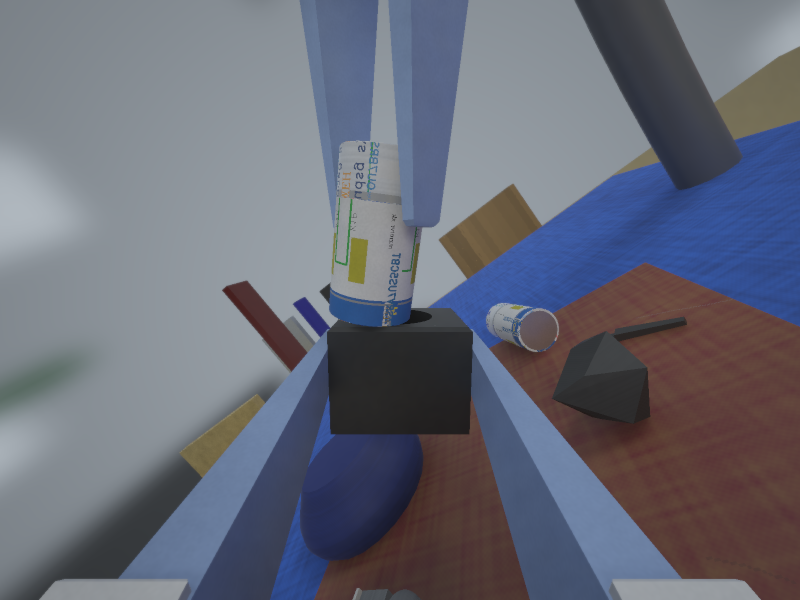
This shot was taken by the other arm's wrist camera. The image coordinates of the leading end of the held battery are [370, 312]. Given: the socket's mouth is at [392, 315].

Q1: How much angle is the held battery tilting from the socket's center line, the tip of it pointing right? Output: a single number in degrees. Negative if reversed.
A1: -7
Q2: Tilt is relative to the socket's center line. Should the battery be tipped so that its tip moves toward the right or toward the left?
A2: Its tip should move toward the right.
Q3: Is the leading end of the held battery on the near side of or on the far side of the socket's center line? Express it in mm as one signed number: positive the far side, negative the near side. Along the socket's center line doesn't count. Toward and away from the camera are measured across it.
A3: -6.5
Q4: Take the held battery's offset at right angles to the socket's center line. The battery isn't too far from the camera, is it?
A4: No, it isn't.
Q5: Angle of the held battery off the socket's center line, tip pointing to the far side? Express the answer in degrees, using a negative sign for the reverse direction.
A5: 8
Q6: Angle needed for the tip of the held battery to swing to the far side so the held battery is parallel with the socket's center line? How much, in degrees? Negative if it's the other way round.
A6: -8
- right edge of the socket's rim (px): [431, 315]
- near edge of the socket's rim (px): [394, 324]
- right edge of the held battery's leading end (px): [409, 316]
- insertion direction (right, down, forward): [0.00, 0.99, 0.15]
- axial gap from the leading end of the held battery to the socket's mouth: 2.8 mm
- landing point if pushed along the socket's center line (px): [370, 319]
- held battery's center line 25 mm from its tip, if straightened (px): [369, 250]
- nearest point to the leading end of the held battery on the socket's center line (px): [392, 309]
